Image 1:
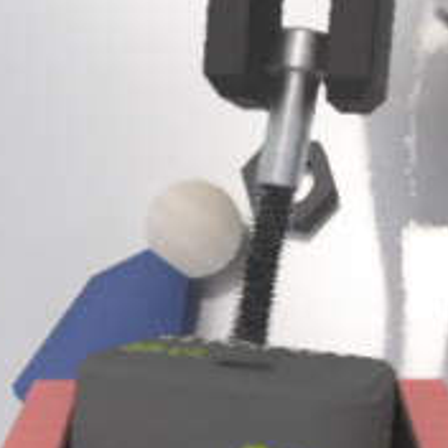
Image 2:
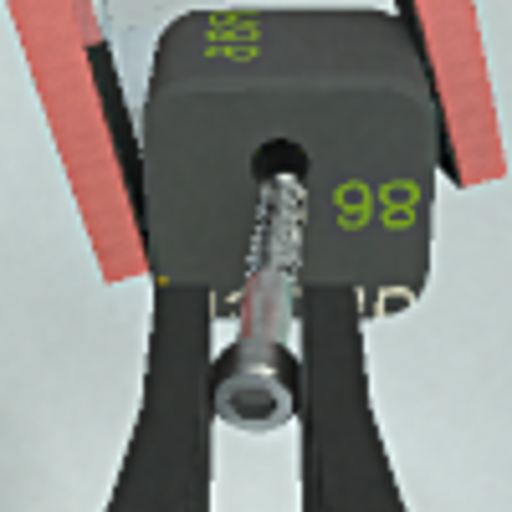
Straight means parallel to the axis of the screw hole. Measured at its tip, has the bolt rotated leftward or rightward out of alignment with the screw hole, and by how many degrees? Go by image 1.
Leftward, 6°
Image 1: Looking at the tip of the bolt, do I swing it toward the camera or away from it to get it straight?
Away
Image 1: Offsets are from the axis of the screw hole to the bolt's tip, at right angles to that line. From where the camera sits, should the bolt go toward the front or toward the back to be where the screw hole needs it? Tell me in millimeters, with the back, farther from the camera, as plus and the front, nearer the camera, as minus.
-2.2 mm
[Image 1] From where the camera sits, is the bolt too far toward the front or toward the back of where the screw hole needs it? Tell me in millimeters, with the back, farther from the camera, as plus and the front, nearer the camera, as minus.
+2.2 mm
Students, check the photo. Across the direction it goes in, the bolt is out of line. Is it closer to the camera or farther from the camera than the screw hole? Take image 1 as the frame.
Farther
